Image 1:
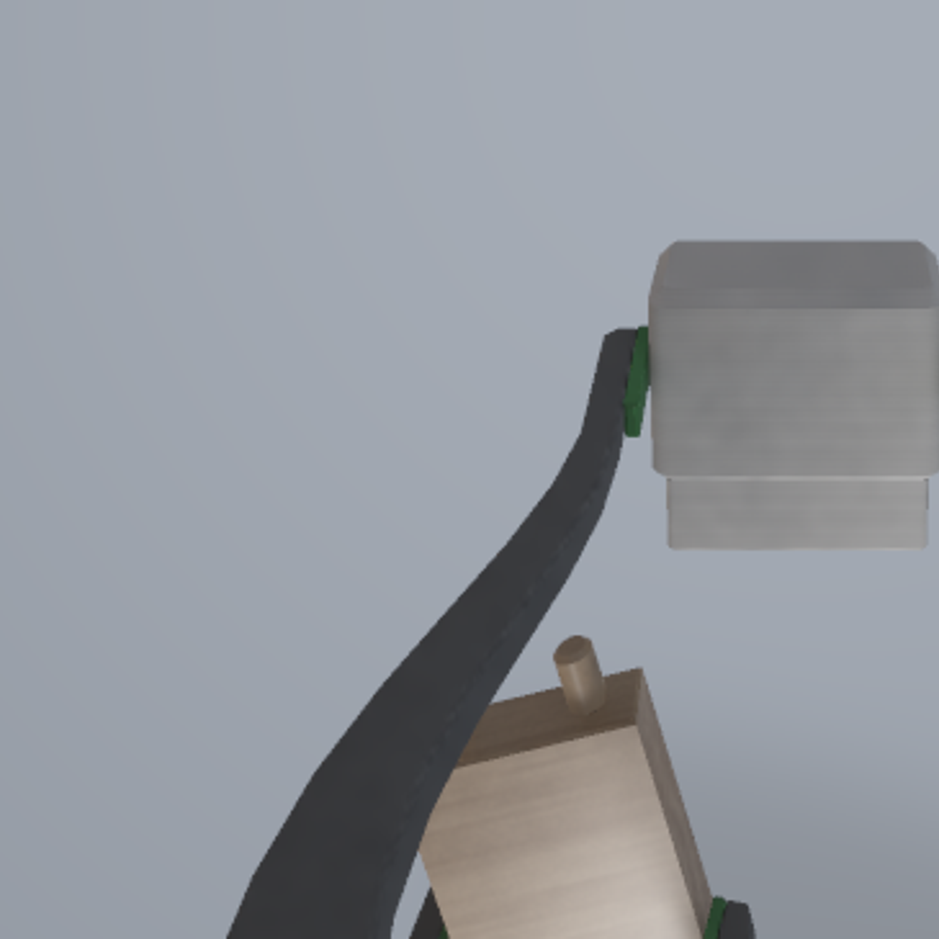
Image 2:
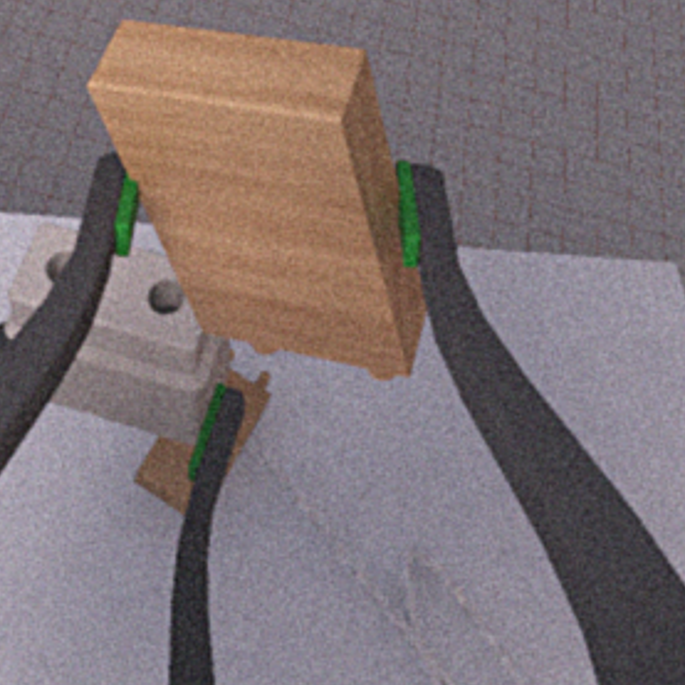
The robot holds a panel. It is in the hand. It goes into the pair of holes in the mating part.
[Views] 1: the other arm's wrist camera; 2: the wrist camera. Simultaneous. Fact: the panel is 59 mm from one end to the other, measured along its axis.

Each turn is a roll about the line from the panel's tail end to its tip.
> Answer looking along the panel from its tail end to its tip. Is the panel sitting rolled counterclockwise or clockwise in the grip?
clockwise

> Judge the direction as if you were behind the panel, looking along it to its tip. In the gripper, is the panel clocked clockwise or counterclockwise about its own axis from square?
clockwise

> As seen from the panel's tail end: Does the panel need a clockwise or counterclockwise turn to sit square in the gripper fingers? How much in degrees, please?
counterclockwise, 17°
